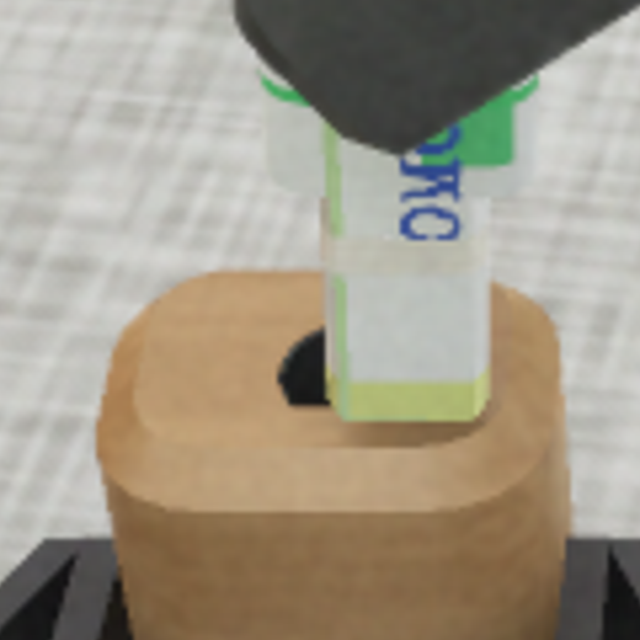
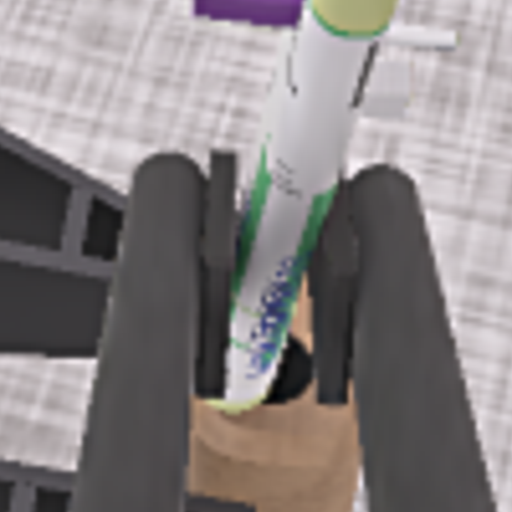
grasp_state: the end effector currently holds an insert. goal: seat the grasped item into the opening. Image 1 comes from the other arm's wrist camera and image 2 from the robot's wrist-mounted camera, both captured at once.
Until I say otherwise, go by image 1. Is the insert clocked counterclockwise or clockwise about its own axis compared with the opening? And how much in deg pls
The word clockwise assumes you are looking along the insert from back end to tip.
counterclockwise, 4°

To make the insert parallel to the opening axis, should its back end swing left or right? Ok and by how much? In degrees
left, 4°

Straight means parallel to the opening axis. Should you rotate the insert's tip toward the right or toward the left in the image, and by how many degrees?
Toward the right, 4°

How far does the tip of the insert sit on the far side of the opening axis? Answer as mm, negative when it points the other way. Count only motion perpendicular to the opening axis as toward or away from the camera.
-3.3

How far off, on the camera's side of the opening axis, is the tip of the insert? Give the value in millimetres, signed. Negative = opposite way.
3.3

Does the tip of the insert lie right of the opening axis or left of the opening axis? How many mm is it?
right, 1.5 mm

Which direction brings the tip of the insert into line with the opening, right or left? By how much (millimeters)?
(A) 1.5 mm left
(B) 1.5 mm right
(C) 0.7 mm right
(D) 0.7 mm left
A

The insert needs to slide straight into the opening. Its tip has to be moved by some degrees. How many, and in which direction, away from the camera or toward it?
5 degrees, away from the camera.

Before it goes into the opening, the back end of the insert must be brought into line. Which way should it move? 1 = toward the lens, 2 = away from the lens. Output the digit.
1
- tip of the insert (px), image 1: (408, 395)
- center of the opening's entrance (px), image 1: (365, 372)
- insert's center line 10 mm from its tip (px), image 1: (402, 171)
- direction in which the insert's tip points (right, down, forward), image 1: [-0.06, 0.76, 0.65]
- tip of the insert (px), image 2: (230, 376)
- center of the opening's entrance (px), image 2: (271, 366)
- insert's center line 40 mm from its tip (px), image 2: (319, 74)
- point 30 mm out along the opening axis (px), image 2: (298, 130)
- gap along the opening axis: 1.4 mm
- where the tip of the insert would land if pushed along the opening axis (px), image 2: (229, 385)
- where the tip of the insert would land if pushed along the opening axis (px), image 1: (411, 423)
